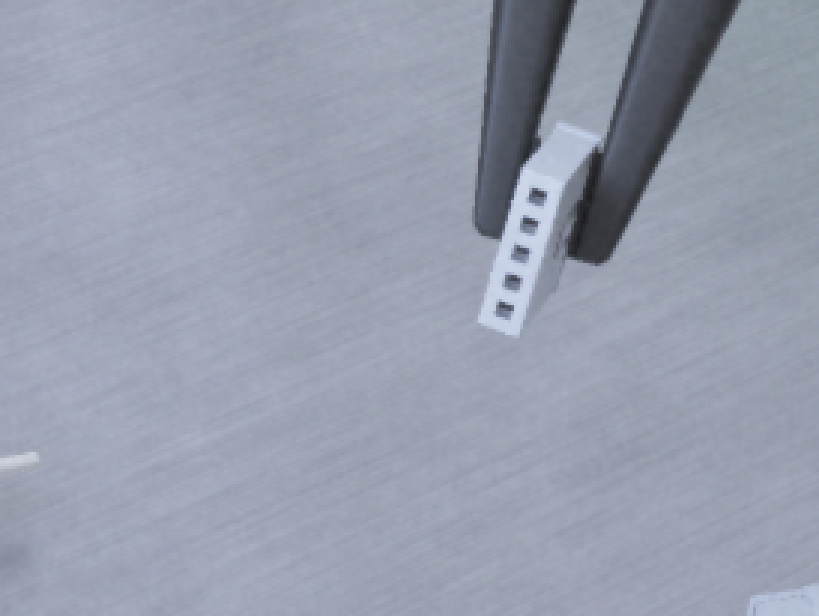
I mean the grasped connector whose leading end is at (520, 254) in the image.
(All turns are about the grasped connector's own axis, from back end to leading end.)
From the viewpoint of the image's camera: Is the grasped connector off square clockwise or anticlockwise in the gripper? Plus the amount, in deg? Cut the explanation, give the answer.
Clockwise, 4.1 degrees
